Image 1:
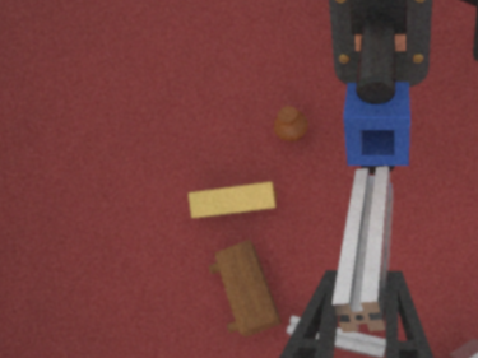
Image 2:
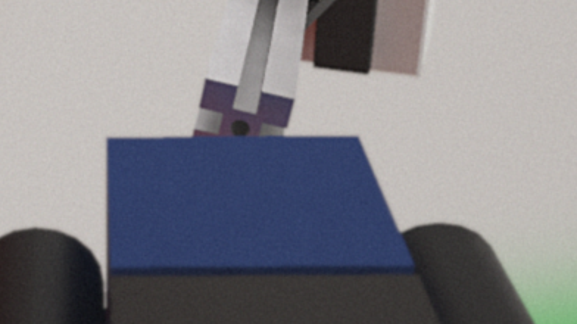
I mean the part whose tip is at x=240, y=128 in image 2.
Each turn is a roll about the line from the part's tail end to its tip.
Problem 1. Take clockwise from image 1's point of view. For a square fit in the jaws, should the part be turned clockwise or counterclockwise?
Clockwise
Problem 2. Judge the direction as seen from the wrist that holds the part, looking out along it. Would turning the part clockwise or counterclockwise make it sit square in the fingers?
Clockwise
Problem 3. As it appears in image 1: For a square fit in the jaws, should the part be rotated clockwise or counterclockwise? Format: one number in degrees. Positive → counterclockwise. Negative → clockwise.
-9
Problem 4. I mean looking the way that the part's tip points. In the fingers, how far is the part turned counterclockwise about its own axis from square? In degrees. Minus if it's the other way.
9
